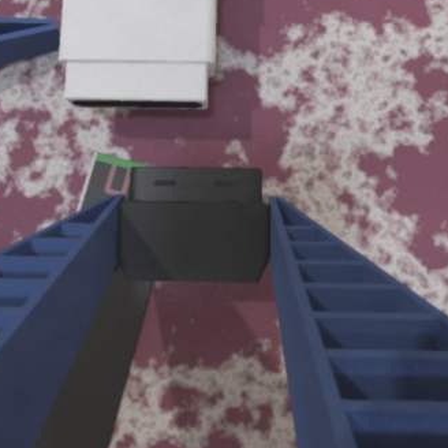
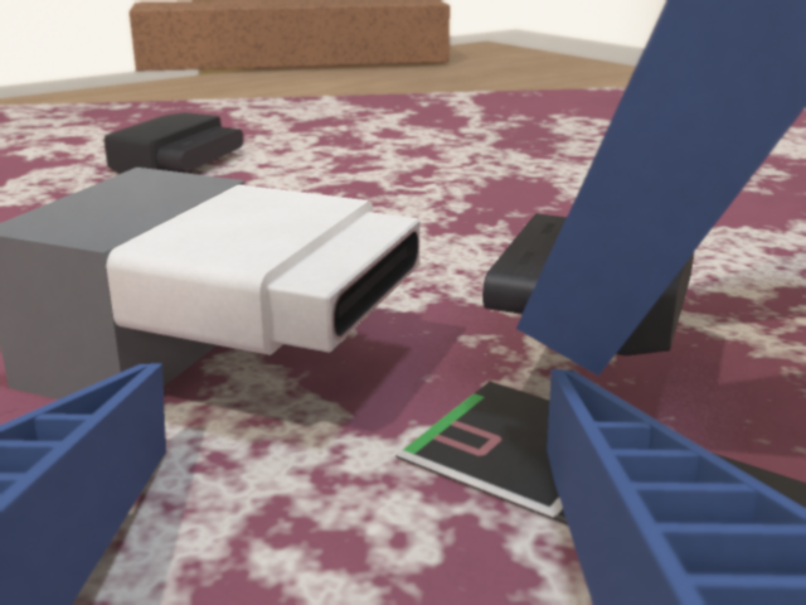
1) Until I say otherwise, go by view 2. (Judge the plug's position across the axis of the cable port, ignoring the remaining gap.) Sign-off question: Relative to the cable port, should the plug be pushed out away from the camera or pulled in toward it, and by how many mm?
In toward the camera, 15 mm
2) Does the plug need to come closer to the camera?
Yes.
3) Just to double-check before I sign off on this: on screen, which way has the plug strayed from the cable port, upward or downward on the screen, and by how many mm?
Upward, 7 mm
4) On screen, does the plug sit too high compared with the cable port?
Yes
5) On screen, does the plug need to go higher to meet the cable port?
No
